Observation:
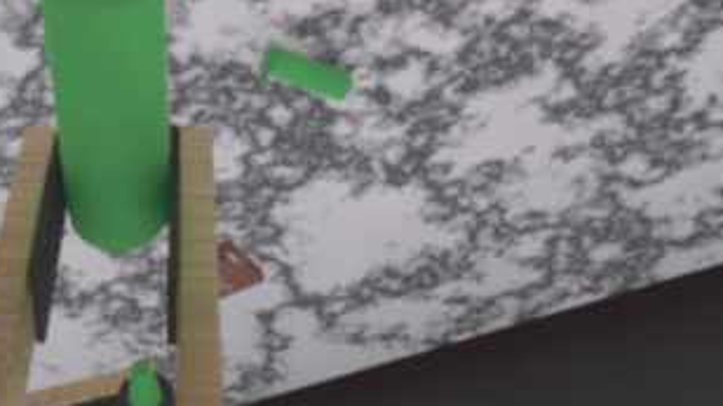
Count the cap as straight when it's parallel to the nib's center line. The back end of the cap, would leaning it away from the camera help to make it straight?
Yes
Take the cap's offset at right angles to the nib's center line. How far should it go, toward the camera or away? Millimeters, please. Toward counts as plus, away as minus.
+7.0 mm
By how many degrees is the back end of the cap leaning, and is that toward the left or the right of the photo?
3°, toward the right.
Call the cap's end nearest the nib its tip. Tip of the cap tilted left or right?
Left
